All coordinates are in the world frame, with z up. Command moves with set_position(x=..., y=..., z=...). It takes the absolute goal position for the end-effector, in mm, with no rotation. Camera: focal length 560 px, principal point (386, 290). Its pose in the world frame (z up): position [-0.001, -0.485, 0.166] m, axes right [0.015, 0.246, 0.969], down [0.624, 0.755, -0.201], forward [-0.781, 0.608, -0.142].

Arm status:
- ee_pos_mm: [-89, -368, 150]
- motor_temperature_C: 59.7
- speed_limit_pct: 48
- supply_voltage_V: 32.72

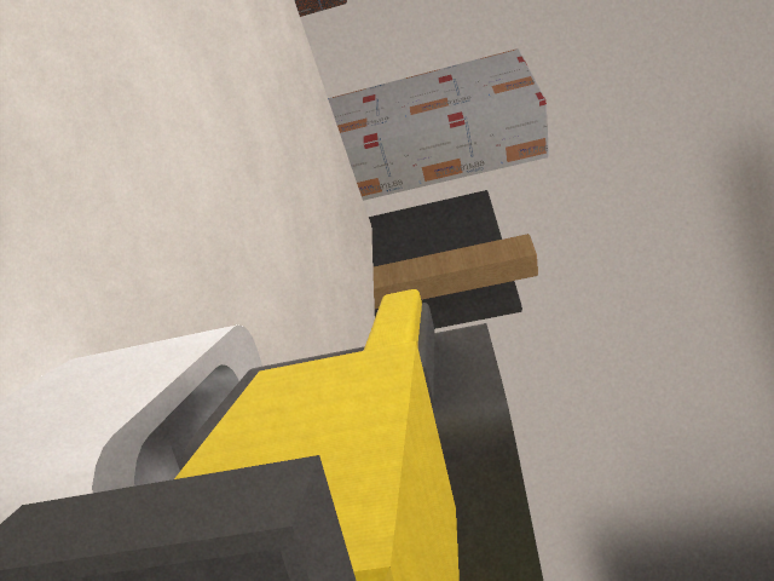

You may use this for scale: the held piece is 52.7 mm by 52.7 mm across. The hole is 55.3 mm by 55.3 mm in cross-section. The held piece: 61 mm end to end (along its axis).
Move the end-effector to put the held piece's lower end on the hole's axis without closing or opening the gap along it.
set_position(x=-90, y=-369, z=150)
